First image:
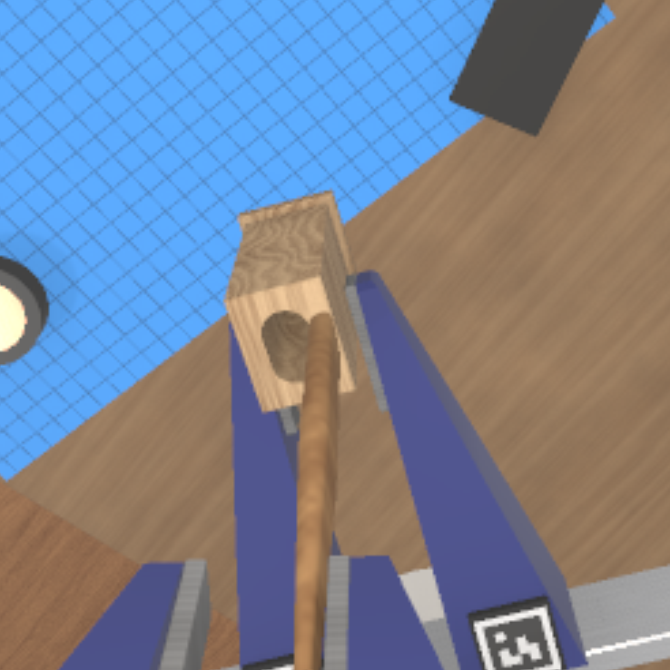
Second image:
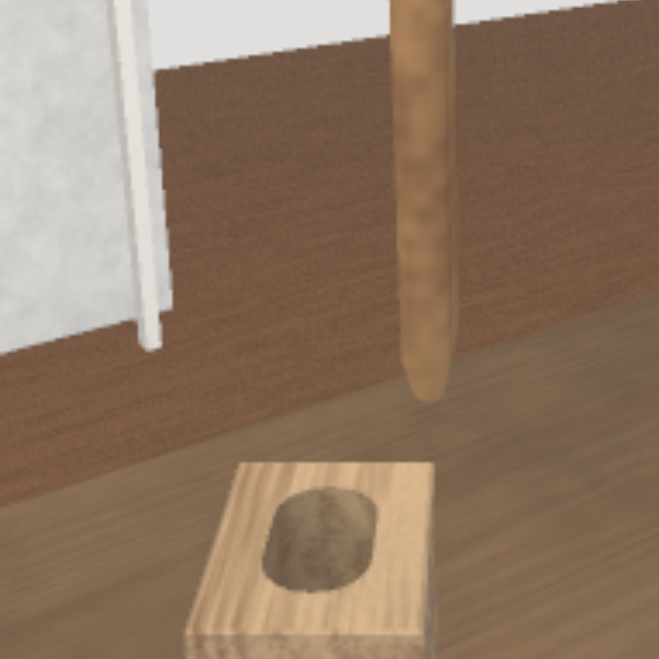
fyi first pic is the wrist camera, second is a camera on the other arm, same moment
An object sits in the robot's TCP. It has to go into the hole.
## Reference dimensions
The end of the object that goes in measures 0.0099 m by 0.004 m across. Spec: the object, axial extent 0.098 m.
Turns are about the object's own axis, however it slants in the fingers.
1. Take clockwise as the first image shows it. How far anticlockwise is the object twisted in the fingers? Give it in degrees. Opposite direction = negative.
8

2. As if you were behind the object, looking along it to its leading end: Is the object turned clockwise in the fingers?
No

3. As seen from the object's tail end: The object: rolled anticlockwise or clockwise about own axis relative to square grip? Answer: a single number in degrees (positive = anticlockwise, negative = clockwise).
8
